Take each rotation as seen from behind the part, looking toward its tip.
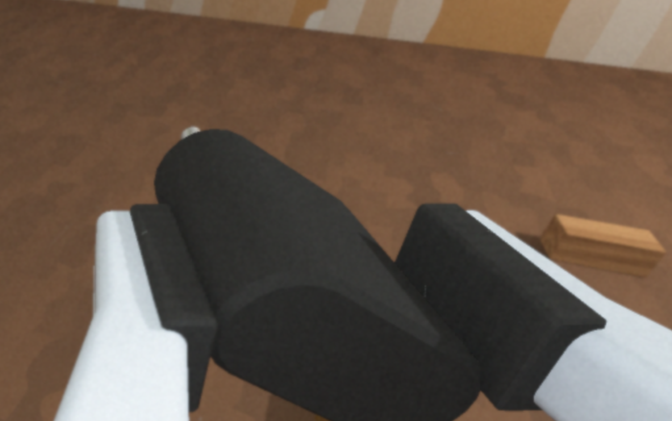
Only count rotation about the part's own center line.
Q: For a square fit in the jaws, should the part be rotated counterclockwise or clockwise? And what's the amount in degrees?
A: 31° counterclockwise

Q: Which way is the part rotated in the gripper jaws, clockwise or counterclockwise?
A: clockwise
